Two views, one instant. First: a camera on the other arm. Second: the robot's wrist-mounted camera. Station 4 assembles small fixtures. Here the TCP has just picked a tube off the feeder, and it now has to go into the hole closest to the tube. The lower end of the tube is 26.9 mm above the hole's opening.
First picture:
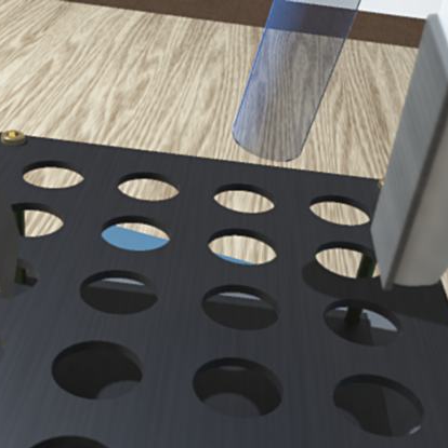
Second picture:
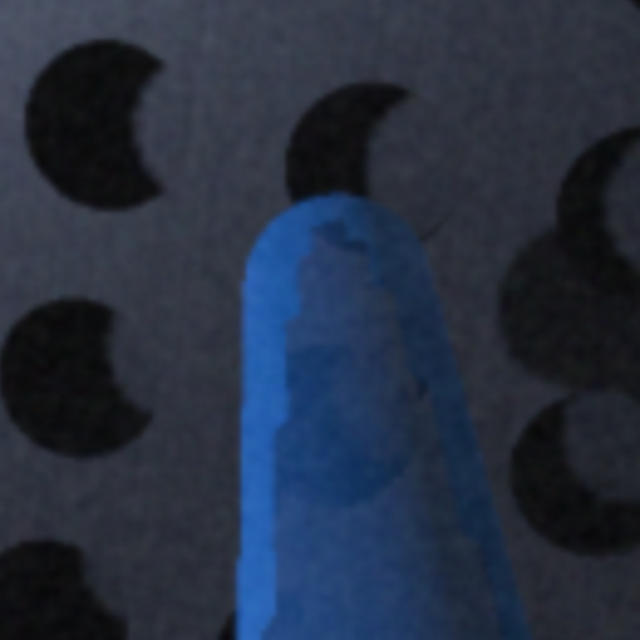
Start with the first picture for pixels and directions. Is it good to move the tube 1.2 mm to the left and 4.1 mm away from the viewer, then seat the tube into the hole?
No. Swing the tube's back end 10° to the left, pivoting on its tip. Then make that move, and slide it straight in.
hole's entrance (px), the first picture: (243, 245)
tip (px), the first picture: (265, 145)
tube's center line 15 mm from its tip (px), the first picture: (289, 77)
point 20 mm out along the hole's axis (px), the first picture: (255, 167)
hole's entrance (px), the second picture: (372, 169)
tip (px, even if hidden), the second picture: (337, 282)
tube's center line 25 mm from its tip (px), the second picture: (349, 378)
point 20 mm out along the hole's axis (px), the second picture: (344, 214)
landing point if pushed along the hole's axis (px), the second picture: (375, 214)
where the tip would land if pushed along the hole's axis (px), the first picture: (246, 255)
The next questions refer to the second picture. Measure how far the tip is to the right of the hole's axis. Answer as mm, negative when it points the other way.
0.4
